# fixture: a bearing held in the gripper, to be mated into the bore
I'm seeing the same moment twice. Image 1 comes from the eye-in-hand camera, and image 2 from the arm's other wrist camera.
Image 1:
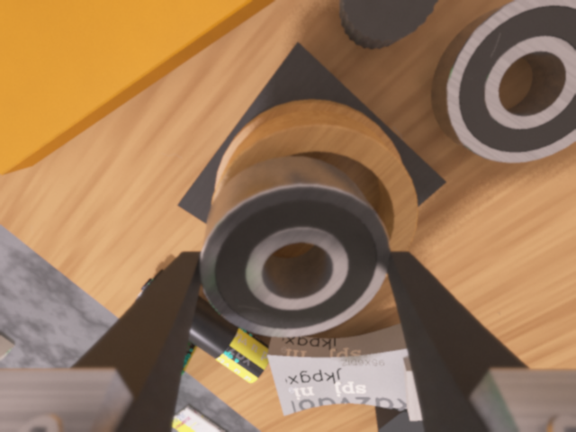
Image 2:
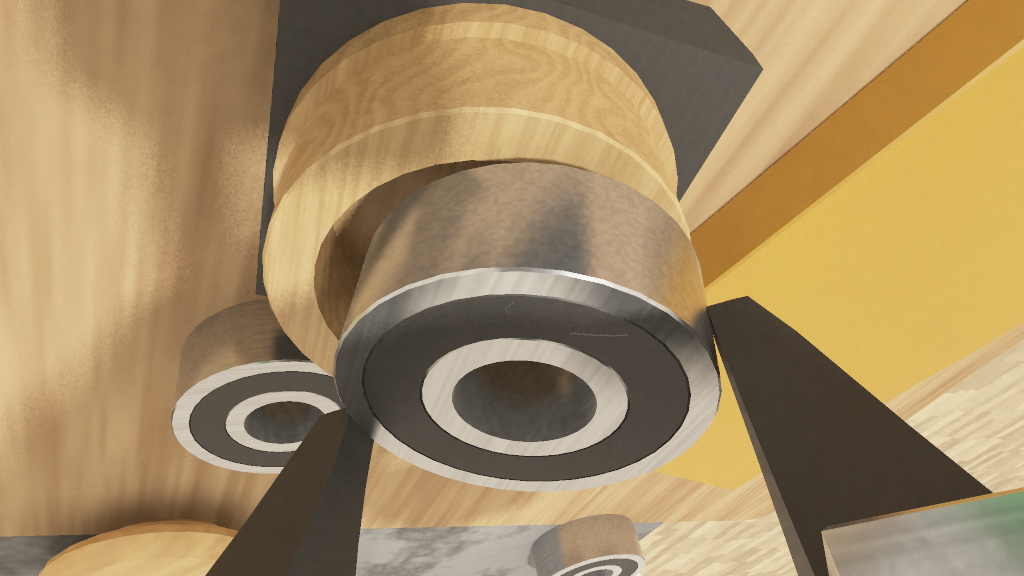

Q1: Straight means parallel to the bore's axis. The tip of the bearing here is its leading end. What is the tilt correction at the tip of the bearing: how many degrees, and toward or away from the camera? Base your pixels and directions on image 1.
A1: 1.8° away from the camera
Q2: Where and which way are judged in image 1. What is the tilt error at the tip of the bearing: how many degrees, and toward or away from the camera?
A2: 1.8° toward the camera
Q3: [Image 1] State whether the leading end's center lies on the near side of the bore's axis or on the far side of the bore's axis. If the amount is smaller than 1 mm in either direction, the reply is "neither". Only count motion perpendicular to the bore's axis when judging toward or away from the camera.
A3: neither
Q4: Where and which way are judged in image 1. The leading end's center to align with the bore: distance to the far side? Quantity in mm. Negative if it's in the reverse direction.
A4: 0.7
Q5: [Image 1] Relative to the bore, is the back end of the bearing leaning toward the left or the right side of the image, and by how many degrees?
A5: Toward the right side, 7.1 degrees
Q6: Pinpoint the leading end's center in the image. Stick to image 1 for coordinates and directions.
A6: (289, 233)
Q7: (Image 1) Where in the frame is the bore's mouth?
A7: (313, 228)
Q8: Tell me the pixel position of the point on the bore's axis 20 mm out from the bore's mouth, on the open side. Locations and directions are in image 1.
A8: (318, 273)
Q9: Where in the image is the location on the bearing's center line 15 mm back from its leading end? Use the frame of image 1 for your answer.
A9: (296, 267)
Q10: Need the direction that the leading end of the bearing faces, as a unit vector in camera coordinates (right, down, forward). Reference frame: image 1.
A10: [-0.12, -0.50, 0.86]
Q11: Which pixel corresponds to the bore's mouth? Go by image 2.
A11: (481, 297)
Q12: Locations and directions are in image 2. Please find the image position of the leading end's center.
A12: (530, 299)
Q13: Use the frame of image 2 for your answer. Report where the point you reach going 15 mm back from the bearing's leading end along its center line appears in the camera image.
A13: (524, 392)
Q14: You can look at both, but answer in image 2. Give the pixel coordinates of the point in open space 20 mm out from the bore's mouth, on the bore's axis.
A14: (486, 418)
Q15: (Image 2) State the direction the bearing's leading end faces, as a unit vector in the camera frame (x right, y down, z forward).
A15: [0.07, -0.72, 0.69]
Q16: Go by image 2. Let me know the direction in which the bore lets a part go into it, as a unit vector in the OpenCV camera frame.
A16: [-0.06, -0.71, 0.70]
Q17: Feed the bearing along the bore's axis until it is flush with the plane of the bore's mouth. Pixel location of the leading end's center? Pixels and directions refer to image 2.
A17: (529, 284)
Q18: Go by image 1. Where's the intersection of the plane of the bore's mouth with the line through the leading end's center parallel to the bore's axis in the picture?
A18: (289, 227)
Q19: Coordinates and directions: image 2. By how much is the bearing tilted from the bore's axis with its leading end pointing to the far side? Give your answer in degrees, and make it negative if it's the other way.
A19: -1.1
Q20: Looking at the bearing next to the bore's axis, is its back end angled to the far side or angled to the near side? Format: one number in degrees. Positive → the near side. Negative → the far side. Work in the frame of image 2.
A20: -1.1
